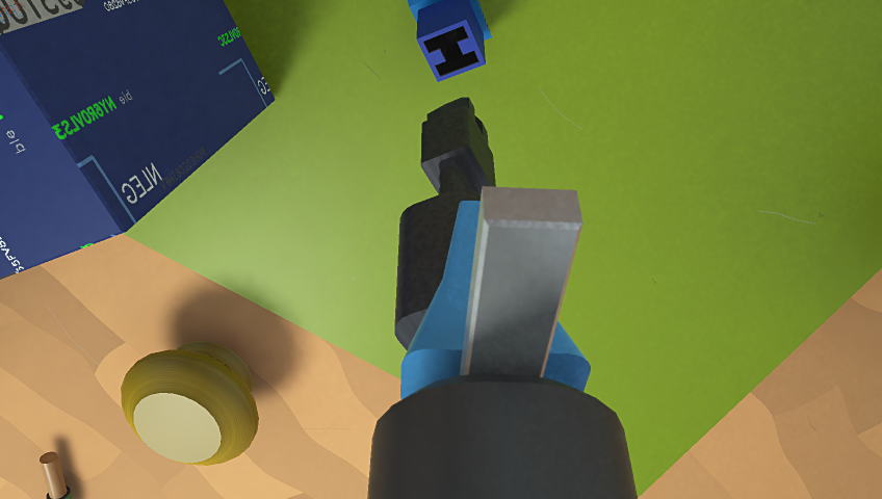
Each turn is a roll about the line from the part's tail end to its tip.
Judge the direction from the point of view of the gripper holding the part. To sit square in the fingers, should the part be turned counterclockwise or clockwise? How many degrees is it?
28.6° clockwise
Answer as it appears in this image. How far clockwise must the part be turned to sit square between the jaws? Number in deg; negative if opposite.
28.6
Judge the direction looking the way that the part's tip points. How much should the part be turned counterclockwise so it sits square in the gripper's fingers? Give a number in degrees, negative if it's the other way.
-28.6
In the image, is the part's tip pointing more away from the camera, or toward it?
away
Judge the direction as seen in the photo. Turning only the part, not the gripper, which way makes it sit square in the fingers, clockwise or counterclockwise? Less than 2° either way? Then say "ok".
clockwise
